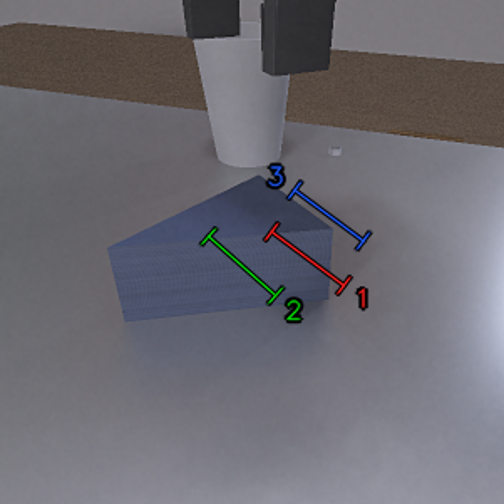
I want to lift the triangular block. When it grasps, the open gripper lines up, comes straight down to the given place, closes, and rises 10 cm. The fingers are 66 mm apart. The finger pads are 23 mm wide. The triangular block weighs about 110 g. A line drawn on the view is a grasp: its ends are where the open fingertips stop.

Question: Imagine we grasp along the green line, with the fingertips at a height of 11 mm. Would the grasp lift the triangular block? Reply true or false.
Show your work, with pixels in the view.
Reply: Open fingertips: [208, 236] and [275, 295]
Way in: clear.
The fingers overlap it by 29 mm from their tips.
Width at the pads: 54 mm
Once gripped, the pads press on it about 20° from head-on.
Weight: about 110 g
Center of mass: [240, 249], 1 mm horizontally from the middle of where it's gripped
The pads can hold that.
Answer: true
